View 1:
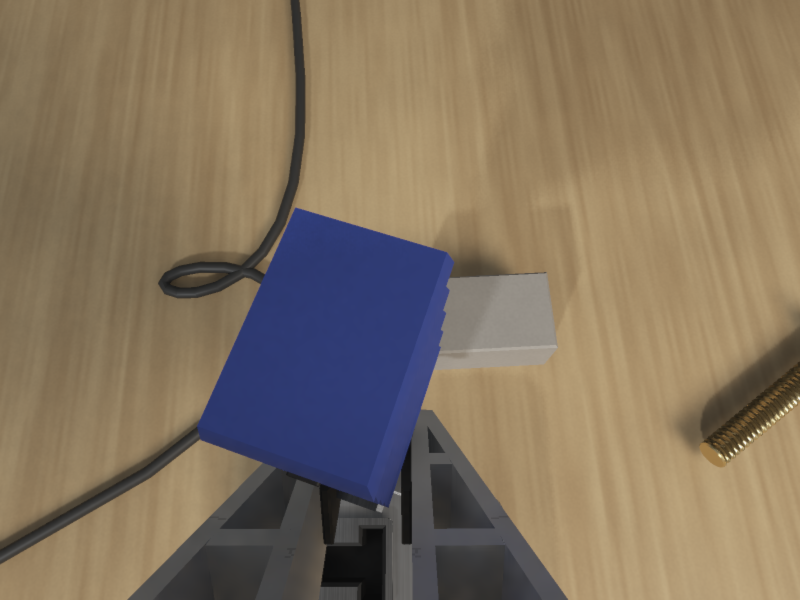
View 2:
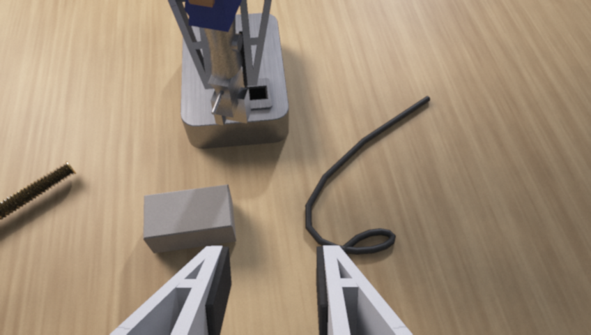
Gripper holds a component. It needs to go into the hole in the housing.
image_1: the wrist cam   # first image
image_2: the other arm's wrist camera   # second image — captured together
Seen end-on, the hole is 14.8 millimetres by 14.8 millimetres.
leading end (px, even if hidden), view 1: (384,454)
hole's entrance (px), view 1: (349,564)
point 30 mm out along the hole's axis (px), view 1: (331,575)
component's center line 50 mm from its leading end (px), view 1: (367,417)
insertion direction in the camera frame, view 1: [0.01, 0.34, 0.94]
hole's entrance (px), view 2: (251,93)
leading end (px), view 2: (234,115)
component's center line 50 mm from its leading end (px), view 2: (220,30)
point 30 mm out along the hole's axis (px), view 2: (246,49)
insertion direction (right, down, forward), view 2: [-0.01, 0.51, 0.86]
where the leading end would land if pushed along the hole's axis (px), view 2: (237,130)
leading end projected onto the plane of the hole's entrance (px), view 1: (386,460)

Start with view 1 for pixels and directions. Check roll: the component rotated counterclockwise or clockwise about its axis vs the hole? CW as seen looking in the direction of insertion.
clockwise

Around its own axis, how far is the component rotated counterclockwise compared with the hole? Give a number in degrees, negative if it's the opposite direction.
-19

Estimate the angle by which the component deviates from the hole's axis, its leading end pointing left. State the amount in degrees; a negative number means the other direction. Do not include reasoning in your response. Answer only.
0

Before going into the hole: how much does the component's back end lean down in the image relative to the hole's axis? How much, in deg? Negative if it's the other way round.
0

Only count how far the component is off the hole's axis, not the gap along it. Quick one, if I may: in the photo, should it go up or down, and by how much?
Down, 23 mm

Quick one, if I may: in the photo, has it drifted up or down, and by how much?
Up, 23 mm

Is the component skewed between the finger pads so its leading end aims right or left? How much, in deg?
0°

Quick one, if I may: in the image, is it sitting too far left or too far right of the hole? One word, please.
right

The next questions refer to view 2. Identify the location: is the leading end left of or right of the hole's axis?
left

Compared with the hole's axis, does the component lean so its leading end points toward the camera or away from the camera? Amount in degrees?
0°
